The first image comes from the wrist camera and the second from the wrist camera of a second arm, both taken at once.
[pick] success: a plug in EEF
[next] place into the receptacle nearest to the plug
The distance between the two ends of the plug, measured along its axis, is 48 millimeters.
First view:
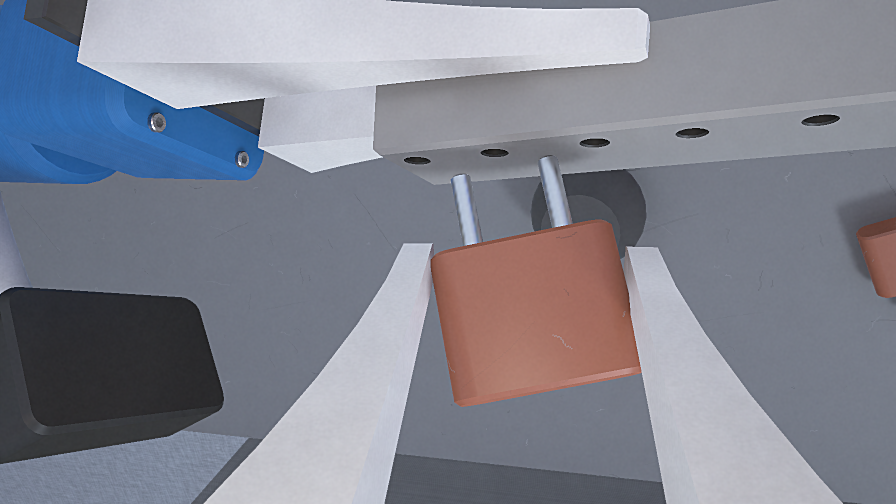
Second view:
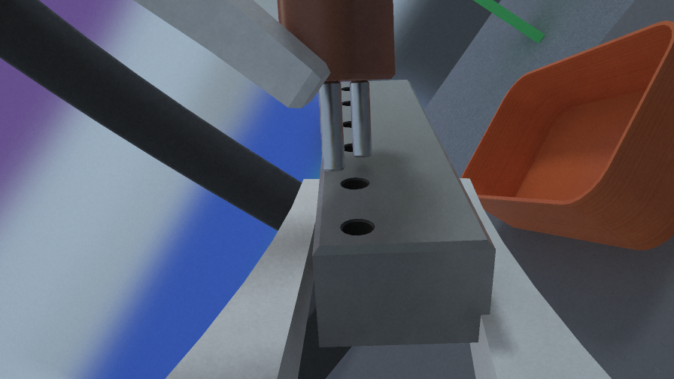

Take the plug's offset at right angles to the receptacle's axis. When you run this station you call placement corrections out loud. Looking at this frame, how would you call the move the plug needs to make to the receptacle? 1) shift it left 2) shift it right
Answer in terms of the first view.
1
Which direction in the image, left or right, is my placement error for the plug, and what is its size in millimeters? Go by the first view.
Right, 10.6 mm
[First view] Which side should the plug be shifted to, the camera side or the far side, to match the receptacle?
The far side, 5.6 mm.
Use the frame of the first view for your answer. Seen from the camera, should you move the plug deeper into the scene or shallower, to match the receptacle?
Deeper
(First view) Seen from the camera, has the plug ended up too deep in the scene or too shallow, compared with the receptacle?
Too shallow
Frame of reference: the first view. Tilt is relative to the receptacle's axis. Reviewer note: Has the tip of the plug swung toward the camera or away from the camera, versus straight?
The tip has swung 6° away from the camera.
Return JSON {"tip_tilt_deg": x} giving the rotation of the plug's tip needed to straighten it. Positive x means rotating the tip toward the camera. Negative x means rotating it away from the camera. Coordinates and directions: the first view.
{"tip_tilt_deg": 6}
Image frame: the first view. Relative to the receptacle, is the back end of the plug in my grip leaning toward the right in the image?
Yes
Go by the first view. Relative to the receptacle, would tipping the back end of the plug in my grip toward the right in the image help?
No
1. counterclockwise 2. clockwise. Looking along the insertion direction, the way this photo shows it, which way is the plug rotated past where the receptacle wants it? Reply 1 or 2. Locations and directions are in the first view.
2
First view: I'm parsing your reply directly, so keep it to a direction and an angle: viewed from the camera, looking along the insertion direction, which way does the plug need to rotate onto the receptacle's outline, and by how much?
counterclockwise 19°
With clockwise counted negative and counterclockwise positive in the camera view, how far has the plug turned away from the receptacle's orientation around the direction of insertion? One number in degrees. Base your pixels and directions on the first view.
-19°
